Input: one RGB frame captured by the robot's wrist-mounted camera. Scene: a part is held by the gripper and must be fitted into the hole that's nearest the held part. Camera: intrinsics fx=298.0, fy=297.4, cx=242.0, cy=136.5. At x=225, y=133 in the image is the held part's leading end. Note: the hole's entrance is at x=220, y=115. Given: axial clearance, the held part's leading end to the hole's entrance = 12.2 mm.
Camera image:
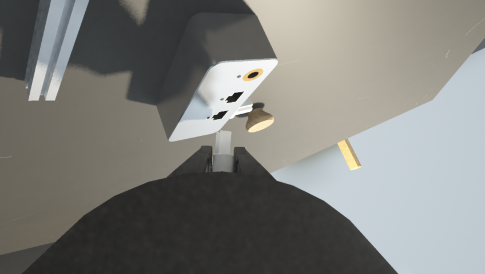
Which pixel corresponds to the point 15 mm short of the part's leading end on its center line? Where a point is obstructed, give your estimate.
x=223, y=157

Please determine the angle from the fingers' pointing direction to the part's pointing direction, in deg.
61.4

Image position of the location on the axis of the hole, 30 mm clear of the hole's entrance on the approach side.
x=237, y=159

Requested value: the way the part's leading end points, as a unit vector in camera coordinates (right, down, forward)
[0.06, -0.95, 0.32]

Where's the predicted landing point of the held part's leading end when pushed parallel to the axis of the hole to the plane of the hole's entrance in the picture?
x=218, y=116

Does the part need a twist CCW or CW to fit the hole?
It needs a 20.8° twist CW.

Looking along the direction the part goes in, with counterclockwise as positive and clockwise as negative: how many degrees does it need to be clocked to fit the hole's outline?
-20.8°

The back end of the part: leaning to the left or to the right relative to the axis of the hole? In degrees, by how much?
24.6 degrees left

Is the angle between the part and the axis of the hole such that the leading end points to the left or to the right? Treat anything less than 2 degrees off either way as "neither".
right
